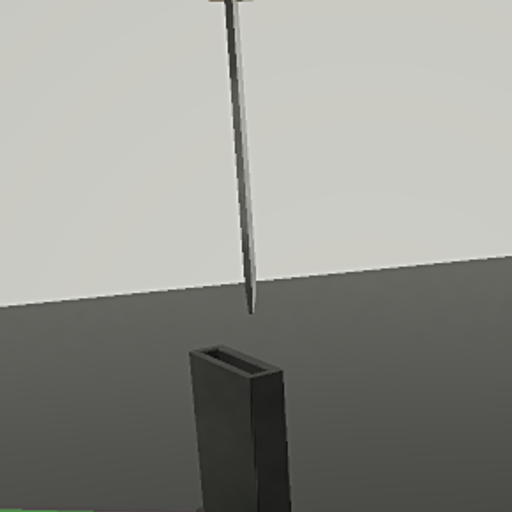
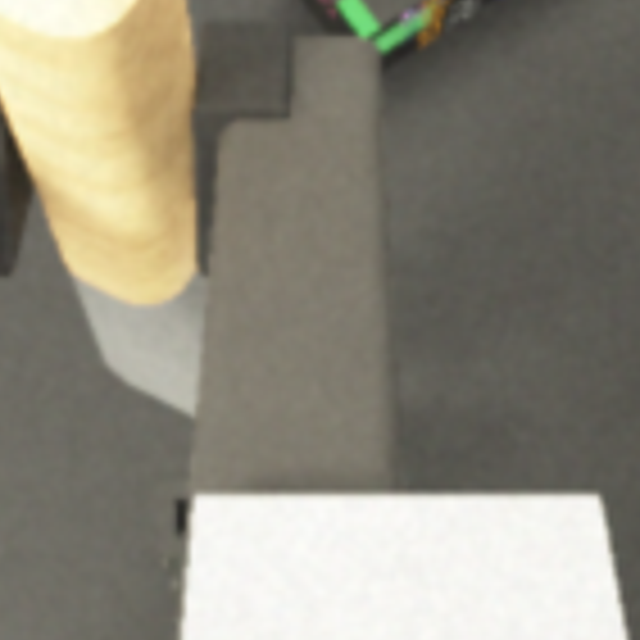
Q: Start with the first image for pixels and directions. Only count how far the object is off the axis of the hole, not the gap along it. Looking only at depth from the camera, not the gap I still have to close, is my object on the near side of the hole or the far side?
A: It's on the far side.
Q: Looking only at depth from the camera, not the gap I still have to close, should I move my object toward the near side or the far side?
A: Toward the near side.
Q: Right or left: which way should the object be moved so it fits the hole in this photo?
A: left
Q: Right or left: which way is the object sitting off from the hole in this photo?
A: right
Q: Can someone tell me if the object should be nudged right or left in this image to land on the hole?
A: It should be nudged left.
